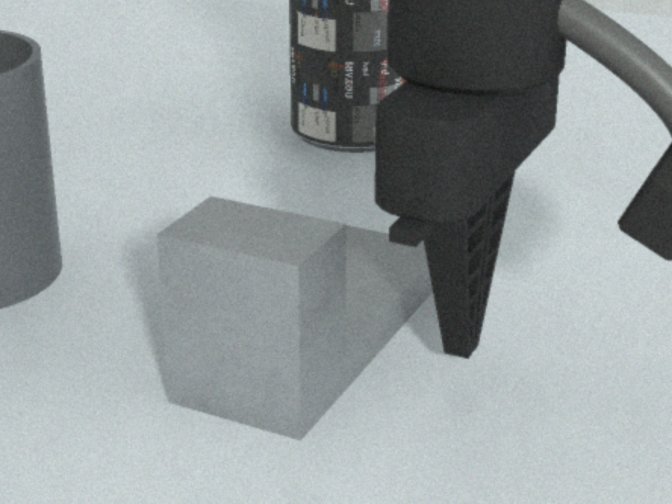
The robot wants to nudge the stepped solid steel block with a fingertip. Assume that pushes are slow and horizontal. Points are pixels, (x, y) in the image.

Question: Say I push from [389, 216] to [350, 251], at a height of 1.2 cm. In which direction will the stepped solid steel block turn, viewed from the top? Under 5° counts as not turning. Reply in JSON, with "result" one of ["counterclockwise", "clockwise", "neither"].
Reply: {"result": "neither"}
